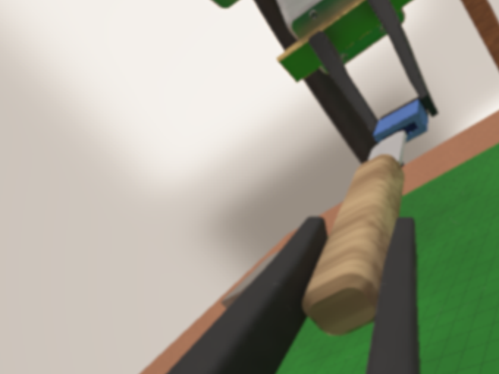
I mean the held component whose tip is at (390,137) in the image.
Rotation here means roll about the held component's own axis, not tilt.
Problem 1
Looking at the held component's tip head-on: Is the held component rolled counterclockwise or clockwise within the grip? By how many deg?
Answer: Clockwise, 27°

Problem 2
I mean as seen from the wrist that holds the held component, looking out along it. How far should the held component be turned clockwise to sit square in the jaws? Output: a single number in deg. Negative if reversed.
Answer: 27

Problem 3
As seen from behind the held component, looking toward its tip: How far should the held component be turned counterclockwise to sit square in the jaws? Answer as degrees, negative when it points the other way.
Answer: -27
